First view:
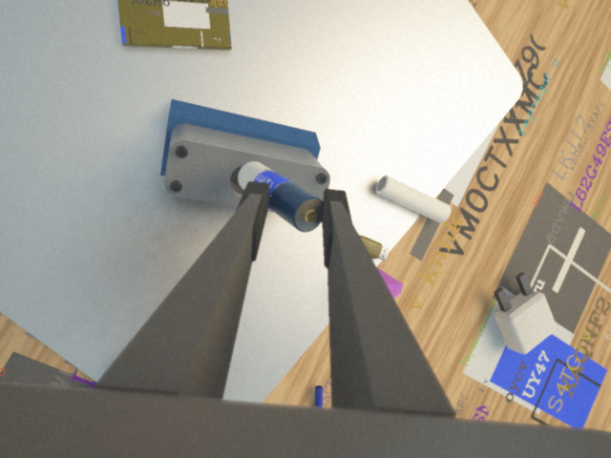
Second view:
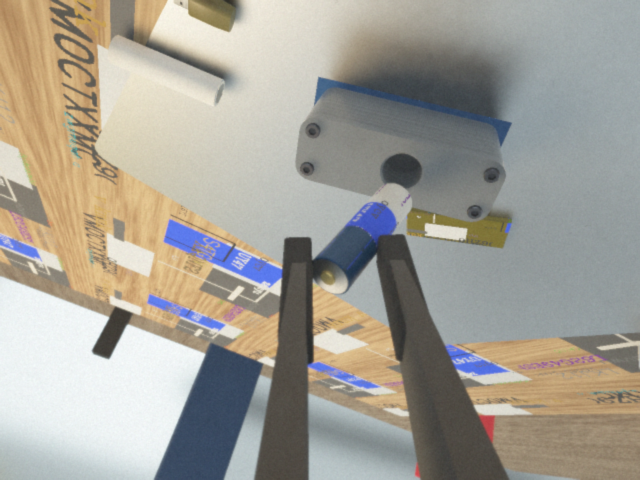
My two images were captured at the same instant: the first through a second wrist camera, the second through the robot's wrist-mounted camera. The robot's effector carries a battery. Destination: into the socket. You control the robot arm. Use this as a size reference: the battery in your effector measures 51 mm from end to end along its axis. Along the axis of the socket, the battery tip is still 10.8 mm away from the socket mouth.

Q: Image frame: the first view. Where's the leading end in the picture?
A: (251, 176)

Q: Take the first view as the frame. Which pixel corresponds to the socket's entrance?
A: (246, 181)

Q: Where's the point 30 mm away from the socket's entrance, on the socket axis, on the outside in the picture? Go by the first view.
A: (254, 204)

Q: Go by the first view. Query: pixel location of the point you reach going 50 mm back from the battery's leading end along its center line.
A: (309, 215)

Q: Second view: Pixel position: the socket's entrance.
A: (401, 172)

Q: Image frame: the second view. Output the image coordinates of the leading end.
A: (394, 199)

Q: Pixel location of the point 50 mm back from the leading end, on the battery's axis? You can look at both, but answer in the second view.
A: (328, 276)

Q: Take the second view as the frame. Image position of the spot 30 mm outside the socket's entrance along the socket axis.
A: (394, 213)

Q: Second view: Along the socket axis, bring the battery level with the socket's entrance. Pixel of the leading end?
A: (397, 185)

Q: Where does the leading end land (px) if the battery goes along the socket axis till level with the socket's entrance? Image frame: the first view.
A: (249, 169)

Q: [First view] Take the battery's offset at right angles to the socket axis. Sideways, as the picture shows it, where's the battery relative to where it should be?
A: Too far right

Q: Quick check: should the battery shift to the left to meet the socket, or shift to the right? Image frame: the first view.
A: It should shift to the left.

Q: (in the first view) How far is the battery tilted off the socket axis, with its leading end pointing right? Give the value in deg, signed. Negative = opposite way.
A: -16.7

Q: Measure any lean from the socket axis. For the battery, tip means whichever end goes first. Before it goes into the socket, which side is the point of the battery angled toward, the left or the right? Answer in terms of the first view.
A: It's angled toward the left.

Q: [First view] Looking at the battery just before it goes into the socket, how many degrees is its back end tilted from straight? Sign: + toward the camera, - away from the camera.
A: -6.0°

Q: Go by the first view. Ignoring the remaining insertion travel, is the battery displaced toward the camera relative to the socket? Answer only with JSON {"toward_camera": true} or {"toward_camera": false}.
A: {"toward_camera": true}

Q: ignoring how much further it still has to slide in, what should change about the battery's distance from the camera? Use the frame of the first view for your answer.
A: make it farther

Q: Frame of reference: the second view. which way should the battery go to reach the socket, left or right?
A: right

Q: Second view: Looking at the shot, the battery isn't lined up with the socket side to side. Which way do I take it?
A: Right
